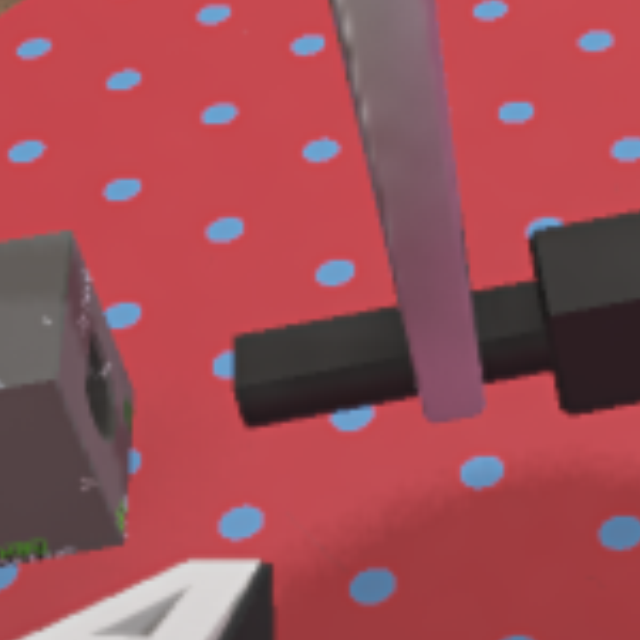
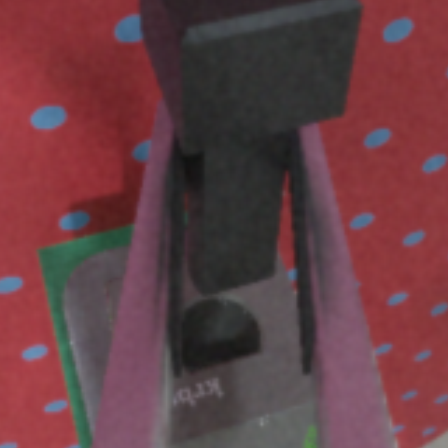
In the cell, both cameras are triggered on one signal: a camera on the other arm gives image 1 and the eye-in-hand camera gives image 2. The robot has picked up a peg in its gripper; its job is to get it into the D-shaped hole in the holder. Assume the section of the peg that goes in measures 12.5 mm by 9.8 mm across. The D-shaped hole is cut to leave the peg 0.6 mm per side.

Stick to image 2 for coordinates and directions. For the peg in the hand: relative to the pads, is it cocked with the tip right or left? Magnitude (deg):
left, 2 degrees
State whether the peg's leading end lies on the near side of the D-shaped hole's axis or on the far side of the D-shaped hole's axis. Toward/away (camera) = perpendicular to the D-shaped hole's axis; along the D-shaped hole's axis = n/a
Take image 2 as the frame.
far side
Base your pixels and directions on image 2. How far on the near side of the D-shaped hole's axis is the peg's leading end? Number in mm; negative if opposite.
-2
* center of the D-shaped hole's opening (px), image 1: (99,386)
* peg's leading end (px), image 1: (239,381)
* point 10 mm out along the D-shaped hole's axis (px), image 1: (177,372)
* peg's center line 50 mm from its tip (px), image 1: (621,309)
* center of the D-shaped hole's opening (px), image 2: (216,335)
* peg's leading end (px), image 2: (231,265)
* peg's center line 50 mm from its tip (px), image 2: (241,13)
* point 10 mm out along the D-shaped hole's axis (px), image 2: (218,304)
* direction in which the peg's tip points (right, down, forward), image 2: [-0.02, 0.66, 0.75]
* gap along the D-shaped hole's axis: 18 mm
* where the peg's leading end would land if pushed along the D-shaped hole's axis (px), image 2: (227,323)
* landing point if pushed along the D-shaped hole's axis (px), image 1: (101,406)
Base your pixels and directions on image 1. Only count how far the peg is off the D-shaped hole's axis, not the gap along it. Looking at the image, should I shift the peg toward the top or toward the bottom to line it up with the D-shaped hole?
Shift it toward the top of the image.
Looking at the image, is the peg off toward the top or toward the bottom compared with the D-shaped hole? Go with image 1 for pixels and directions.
It's off toward the bottom of the image.
